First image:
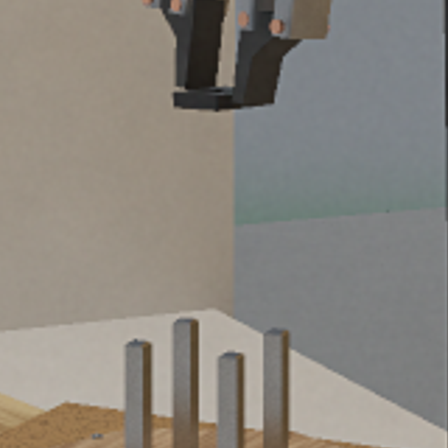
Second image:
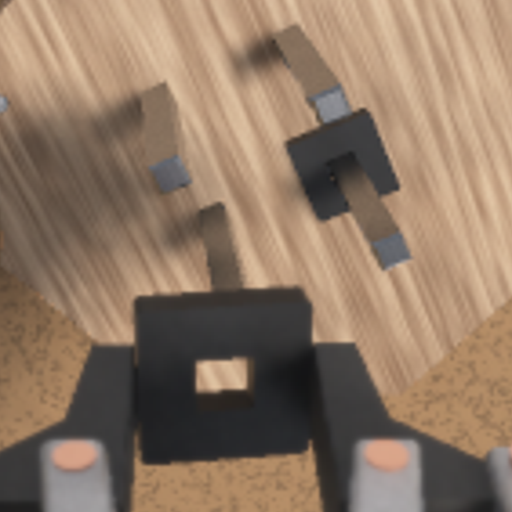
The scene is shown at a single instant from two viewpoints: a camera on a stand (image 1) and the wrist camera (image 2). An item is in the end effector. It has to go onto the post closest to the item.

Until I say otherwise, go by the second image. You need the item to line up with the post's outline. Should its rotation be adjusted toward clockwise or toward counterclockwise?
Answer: It should be adjusted toward counterclockwise.
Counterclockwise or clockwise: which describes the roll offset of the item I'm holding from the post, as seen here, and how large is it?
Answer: Clockwise, 23°.
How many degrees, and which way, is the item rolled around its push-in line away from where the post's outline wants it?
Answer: 23° clockwise.
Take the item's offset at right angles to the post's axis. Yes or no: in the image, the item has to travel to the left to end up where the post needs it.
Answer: Yes
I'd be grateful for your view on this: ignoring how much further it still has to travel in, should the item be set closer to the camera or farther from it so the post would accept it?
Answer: farther
